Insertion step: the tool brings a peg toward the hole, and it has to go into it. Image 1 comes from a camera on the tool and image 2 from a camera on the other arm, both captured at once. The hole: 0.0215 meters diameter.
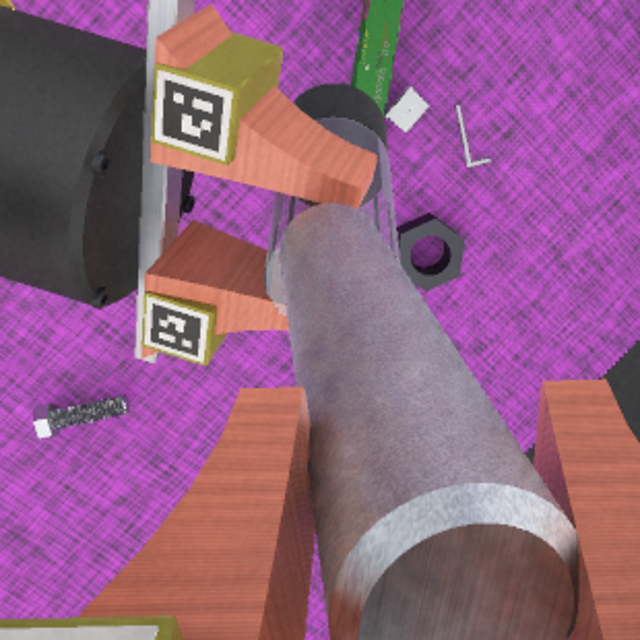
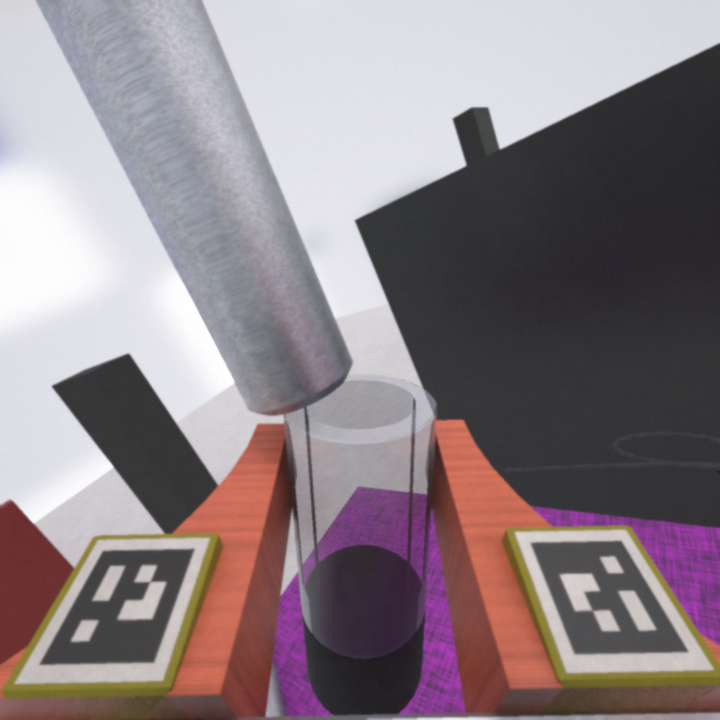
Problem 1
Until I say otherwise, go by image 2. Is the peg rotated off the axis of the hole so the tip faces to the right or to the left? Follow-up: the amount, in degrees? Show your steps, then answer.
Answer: Tip at [305, 391]
50 mm back along its center line: [168, 99]
If it were straight, that would be at [282, 63]
The difference has a component of 123.2 px to the left
At about 7.1 px/mm, that's 123.2 / 7.1 = 17.4 mm
Its tail end leans asin(17.4 / 50) = 20° that way, so its tip points to the right
=> Right, 20 degrees
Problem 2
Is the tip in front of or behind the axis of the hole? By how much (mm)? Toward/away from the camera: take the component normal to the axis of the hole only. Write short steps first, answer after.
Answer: Image 2: tip at [305, 391], hole at [360, 401]
Image 1: tip at [330, 250], hole at [333, 281]
Let g be the gap along the axis, d the offset away from image 2's camera, and s the offset to the right in image 2
s ≈ -10.2 mm
In image 2 it looks 1.9 mm out along the axis: 0.9 g + 0.43 d + 0.03 s = 1.9
In image 1 it looks -0.7 mm across the axis (right is positive): 1.0 d - 0.08 s = -0.7
Solving: g = 3.2 mm, d = -1.5 mm
=> In front, 1.5 mm
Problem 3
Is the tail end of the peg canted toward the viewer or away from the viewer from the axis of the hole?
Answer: Away
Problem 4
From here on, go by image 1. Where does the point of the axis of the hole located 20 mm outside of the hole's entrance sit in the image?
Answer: [332, 345]
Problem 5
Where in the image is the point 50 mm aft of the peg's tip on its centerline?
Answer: [365, 345]
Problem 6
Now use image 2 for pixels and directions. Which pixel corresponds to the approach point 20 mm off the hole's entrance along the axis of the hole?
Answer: [358, 297]
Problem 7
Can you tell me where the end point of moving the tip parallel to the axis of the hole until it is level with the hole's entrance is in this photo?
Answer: [306, 407]
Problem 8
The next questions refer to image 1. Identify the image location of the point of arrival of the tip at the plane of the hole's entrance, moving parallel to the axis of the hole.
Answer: [330, 241]
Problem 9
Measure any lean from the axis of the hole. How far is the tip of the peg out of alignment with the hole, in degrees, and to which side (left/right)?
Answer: 6 degrees, left
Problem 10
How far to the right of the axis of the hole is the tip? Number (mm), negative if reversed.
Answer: -0.7
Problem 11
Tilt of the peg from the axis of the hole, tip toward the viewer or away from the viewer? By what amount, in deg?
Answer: Away, 20 degrees
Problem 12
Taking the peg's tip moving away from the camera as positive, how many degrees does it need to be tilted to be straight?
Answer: -20°
